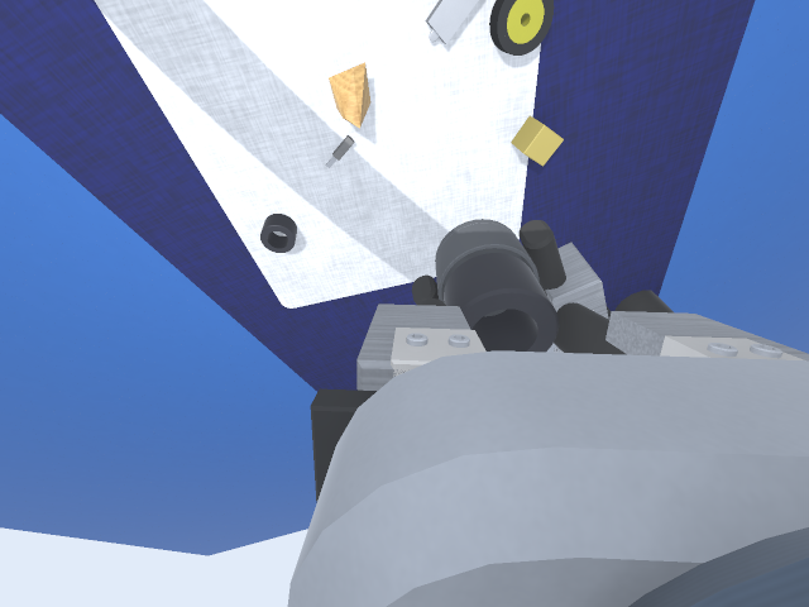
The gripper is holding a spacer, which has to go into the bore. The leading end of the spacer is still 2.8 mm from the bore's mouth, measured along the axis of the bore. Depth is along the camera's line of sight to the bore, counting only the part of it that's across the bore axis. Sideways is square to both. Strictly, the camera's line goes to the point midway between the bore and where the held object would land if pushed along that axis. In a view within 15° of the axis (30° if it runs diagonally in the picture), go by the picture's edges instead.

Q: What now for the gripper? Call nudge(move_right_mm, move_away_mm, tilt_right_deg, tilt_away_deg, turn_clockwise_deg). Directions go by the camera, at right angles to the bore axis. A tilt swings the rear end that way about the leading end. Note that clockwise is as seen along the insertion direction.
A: nudge(0.1, -0.1, 0, 0, 0)
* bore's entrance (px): (487, 290)
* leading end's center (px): (489, 294)
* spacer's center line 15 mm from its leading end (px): (496, 314)
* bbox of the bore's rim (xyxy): [441, 248, 535, 326]
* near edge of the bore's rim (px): (474, 251)
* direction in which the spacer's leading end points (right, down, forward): [0.03, -0.56, 0.83]
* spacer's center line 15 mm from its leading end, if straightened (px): (496, 314)
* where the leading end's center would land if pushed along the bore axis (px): (487, 290)
